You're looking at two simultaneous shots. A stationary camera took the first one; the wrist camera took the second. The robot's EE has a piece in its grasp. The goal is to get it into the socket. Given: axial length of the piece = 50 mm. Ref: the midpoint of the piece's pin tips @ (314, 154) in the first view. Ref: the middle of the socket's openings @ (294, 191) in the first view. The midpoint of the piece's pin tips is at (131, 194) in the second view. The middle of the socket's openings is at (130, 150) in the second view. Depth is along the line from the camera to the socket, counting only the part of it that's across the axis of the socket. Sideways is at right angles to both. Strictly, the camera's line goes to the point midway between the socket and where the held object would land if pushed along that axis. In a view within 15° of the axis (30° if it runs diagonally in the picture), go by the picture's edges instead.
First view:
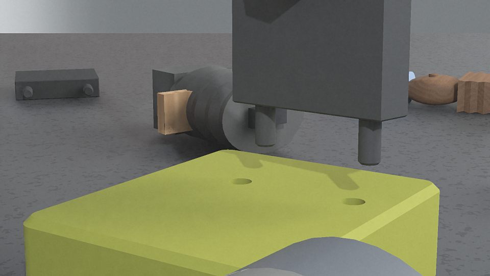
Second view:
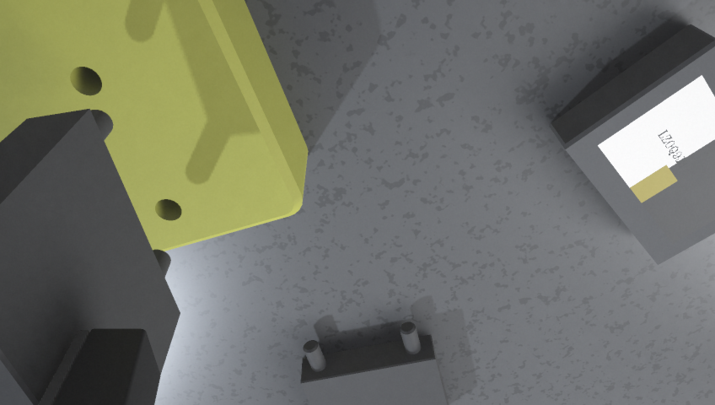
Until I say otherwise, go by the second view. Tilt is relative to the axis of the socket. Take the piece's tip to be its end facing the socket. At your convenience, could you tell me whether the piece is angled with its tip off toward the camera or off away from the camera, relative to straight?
Away

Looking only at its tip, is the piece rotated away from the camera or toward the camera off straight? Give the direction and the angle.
Away from the camera, 2°

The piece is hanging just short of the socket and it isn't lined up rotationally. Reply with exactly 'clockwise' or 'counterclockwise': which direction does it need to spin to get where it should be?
counterclockwise

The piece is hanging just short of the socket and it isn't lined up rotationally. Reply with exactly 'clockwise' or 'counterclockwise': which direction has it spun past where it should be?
clockwise

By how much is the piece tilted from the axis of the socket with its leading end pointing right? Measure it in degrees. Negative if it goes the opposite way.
0

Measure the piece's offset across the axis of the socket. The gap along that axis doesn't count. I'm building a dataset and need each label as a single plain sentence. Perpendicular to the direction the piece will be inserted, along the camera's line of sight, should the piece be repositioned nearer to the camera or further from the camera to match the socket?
It should be repositioned nearer to the camera.
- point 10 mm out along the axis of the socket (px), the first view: (294, 150)
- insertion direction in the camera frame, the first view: [0.00, 0.98, 0.22]
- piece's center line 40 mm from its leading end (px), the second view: (39, 354)
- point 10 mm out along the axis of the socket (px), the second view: (113, 176)
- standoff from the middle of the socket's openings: 9.5 mm
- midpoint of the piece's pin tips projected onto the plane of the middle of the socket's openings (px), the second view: (146, 169)
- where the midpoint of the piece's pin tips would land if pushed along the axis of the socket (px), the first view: (314, 193)

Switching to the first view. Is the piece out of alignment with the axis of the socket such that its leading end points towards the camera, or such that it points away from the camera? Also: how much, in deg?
towards, 2 degrees

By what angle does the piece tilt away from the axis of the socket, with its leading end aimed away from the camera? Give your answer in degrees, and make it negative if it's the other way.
-2
